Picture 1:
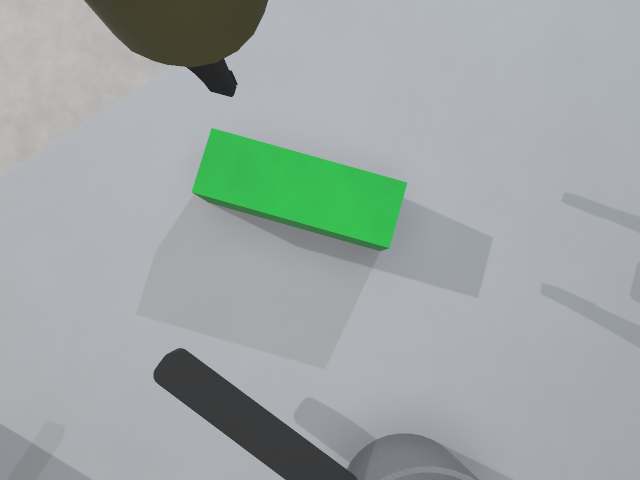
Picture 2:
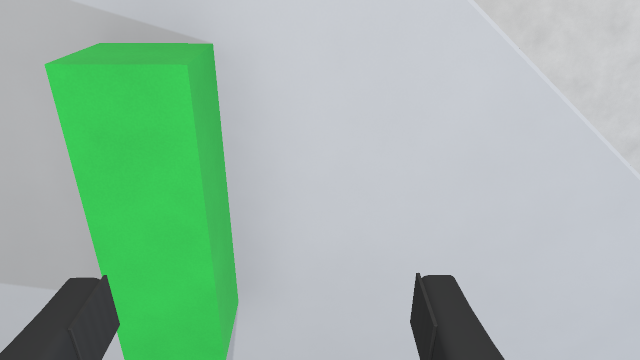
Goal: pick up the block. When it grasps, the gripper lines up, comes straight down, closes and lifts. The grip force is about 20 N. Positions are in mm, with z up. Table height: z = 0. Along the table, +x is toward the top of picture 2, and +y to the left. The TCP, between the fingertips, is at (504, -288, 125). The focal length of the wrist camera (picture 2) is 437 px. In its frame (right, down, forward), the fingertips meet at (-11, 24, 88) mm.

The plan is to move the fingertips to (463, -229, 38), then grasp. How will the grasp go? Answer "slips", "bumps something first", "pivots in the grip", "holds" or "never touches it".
holds

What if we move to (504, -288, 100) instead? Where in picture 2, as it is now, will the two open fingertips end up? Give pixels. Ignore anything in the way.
(155, 230) and (392, 228)

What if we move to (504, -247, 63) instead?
(64, 170) and (249, 169)

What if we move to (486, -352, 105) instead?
(404, 295) and (630, 293)
